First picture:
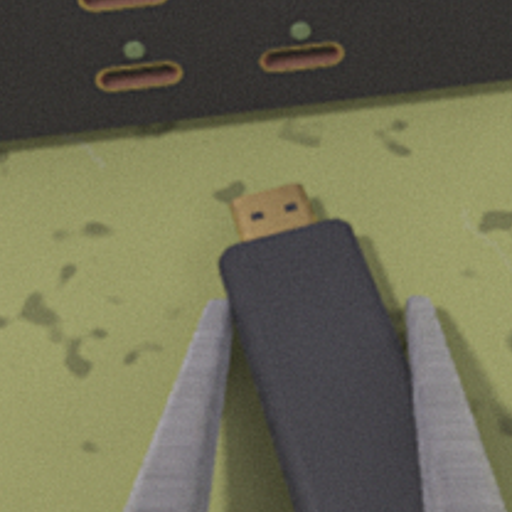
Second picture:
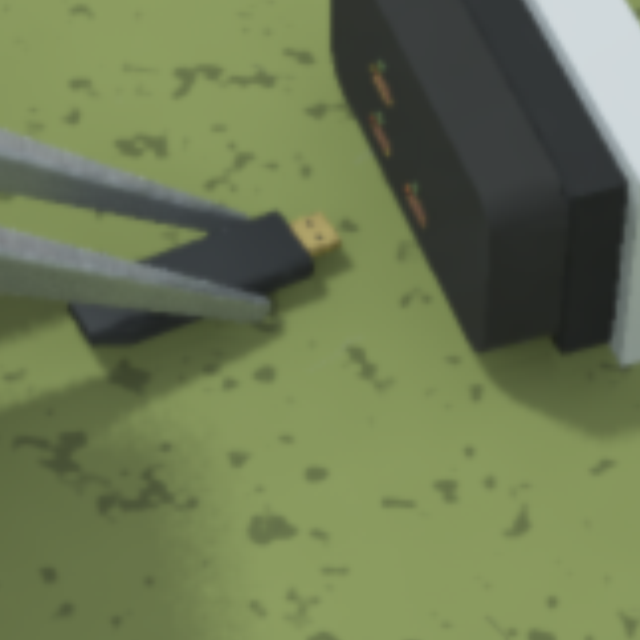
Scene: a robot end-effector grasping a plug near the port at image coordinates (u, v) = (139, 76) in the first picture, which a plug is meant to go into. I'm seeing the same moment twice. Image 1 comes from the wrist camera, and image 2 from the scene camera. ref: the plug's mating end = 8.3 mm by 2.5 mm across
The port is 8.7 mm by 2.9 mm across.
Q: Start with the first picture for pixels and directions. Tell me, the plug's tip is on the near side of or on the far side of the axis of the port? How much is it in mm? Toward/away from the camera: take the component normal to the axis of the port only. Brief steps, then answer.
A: The first picture: leading end at [266, 195], port at [139, 76]
The second picture: leading end at [331, 229], port at [380, 135]
Let g be the gap along the axis, d the offset away from the first picture's camera, and s the offset to the right in the first picture
s ≈ 12.1 mm
In the first picture it looks 13.7 mm out along the axis: 0.71 g + 0.7 d - 0.04 s = 13.7
In the second picture it looks 11.9 mm out along the axis: 0.97 g + 0.19 d - 0.17 s = 11.9
Solving: g = 13.0 mm, d = 7.1 mm
Final answer: 7.1 mm to the far side

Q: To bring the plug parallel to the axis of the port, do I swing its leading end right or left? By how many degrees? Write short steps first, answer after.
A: Leading end at [266, 195]
30 mm back along its center line: [353, 436]
If it were straight, that would be at [304, 448]
The difference has a component of 50.7 px right
At about 10.85 px/mm, that's 50.7 / 10.85 = 4.7 mm
Its back end leans asin(4.7 / 30) = 9° that way, so its leading end points left
Final answer: 9° right

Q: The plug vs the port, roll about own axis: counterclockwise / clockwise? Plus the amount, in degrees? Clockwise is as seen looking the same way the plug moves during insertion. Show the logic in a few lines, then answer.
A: Across its leading end, its midline runs from [229, 205] to [302, 186]
Matched to the port, that would run from [229, 205] to [302, 186]
So it's rolled about 0°
Final answer: 0°
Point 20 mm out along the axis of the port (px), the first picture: [149, 220]
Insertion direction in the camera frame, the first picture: [-0.16, -0.73, 0.67]
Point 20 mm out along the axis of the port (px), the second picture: [270, 162]
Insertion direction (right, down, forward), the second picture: [0.95, -0.23, 0.21]
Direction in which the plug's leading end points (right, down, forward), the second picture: [0.89, -0.33, 0.32]
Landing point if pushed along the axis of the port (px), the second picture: [403, 211]
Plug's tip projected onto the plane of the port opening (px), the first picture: [252, 106]

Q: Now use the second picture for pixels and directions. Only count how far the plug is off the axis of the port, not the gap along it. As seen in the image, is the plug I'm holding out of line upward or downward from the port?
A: downward

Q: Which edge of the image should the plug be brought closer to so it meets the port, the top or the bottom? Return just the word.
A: top
